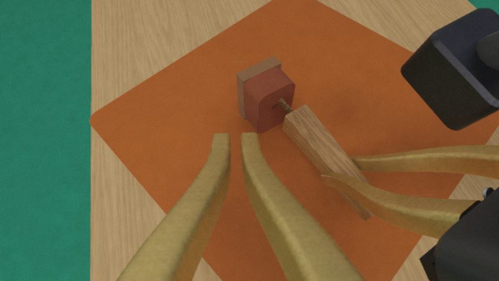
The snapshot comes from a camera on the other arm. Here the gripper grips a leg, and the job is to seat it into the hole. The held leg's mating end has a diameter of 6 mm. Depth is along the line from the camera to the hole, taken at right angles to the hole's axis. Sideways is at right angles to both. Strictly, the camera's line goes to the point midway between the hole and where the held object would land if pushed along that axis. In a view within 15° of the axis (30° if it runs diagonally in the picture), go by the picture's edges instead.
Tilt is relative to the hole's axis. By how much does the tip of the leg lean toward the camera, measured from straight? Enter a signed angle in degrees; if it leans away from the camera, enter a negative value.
3°

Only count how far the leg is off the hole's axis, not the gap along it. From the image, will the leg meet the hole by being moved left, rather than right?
Yes
